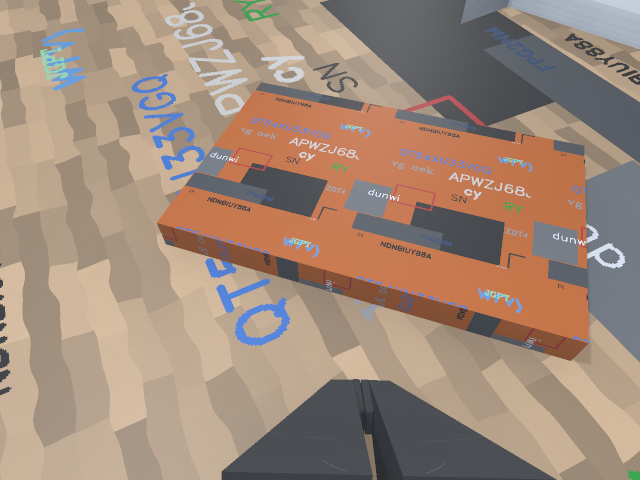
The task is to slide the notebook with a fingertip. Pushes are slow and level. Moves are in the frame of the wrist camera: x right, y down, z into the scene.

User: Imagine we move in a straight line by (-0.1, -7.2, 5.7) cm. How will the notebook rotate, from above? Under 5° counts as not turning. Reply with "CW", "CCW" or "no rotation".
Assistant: CW

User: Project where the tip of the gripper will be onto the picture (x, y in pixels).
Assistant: (345, 173)

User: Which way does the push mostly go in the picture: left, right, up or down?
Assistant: up

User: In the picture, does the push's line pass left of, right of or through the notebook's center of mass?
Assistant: Left of it
